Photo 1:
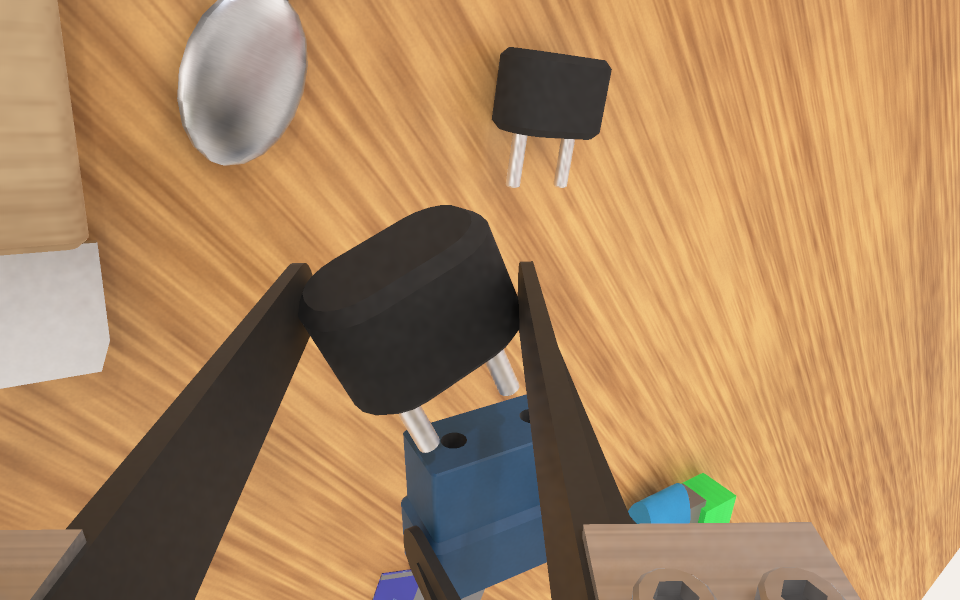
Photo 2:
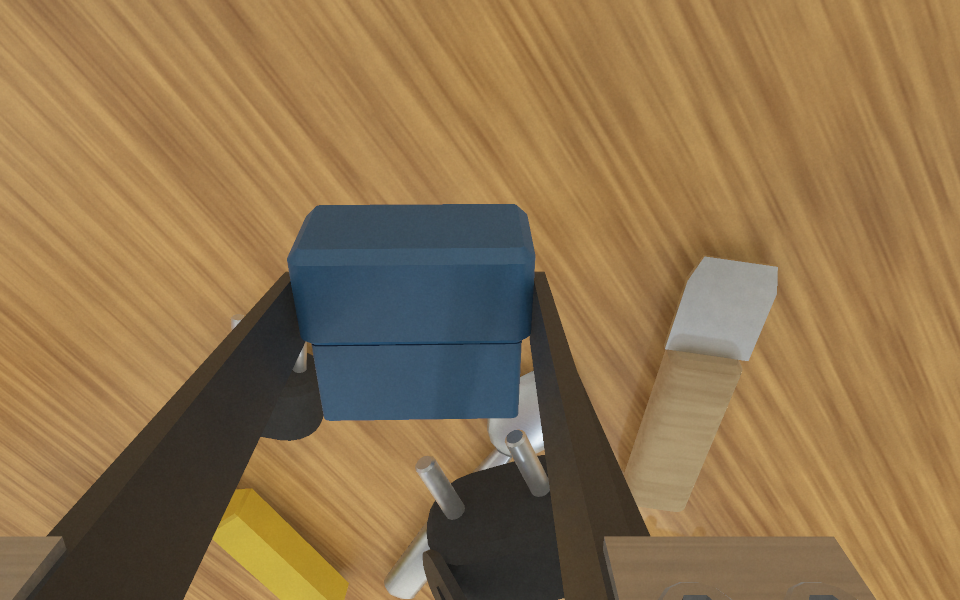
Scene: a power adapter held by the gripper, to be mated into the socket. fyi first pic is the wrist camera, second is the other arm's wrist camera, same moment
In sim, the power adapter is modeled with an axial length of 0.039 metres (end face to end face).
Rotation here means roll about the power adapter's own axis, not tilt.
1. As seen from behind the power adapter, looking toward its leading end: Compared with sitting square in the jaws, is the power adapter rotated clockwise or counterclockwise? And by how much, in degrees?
counterclockwise, 29 degrees

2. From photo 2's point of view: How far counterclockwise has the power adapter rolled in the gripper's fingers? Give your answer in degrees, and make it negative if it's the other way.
-29

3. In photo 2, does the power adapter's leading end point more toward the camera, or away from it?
toward

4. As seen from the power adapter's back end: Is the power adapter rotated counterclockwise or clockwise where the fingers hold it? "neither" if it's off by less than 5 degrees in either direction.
counterclockwise

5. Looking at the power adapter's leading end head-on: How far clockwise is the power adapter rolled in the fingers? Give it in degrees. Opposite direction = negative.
29
